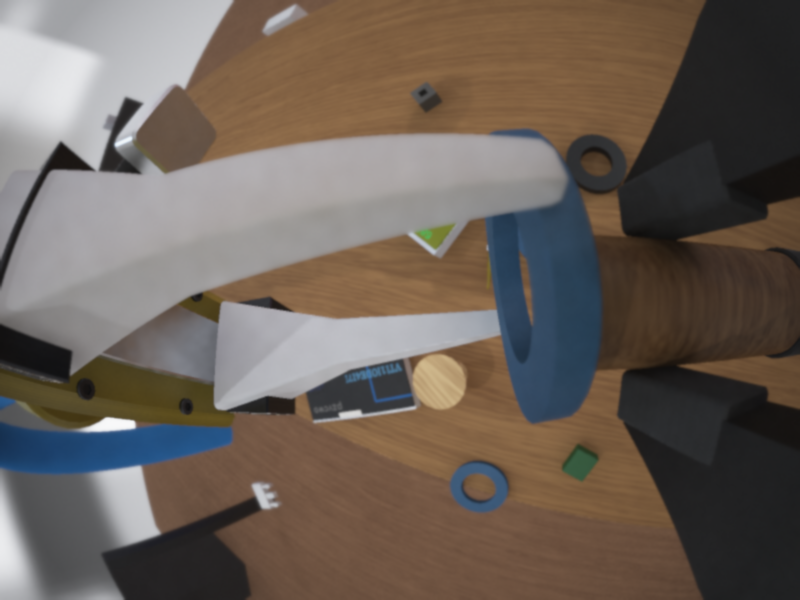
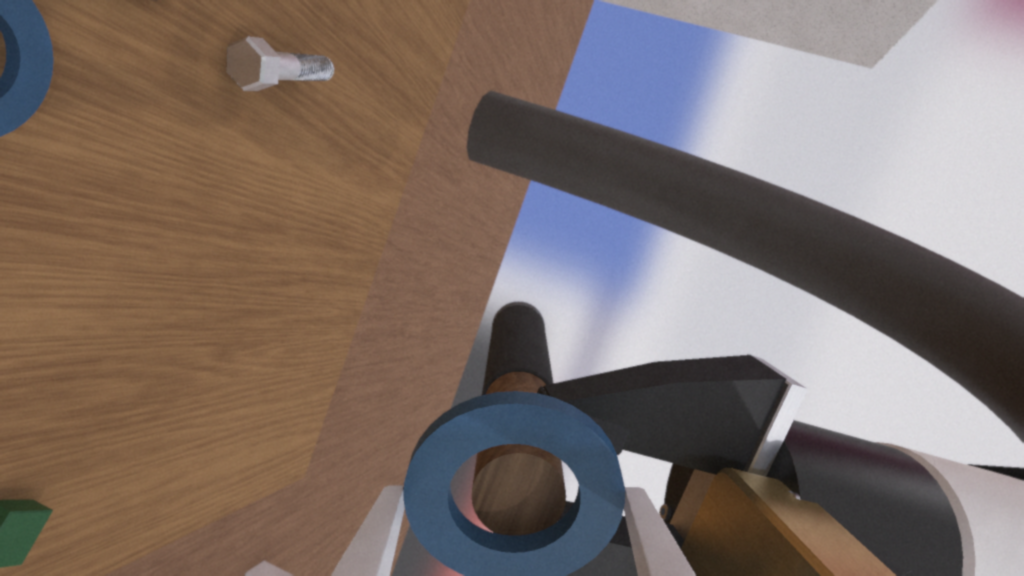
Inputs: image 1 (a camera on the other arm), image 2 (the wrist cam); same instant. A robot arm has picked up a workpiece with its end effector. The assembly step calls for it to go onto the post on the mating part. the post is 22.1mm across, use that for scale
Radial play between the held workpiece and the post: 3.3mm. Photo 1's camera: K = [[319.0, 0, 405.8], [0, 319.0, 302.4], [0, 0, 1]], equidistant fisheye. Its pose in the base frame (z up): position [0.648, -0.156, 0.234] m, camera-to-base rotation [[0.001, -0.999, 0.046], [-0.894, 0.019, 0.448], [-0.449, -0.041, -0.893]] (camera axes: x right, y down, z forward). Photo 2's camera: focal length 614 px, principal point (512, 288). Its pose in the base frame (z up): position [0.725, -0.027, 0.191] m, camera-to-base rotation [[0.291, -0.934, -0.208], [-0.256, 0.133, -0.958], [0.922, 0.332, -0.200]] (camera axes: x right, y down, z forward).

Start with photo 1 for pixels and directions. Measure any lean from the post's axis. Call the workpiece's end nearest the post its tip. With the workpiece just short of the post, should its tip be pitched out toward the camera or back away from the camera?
Out toward the camera
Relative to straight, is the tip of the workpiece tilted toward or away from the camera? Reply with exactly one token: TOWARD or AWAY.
AWAY
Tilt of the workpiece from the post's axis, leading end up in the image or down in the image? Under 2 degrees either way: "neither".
up
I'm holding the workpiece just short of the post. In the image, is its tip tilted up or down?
Up
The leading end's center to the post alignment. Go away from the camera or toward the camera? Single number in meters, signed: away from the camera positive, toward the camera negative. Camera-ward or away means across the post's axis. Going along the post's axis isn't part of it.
-0.003
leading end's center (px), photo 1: (539, 274)
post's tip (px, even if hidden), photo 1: (567, 302)
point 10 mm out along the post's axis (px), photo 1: (507, 302)
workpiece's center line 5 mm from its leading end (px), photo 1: (511, 277)
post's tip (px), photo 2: (518, 496)
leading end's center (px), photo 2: (514, 484)
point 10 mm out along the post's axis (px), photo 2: (518, 521)
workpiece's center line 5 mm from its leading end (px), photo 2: (514, 499)
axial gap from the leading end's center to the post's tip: 0.004 m
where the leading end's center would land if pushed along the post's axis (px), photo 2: (514, 475)
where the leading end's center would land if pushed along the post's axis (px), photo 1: (562, 274)
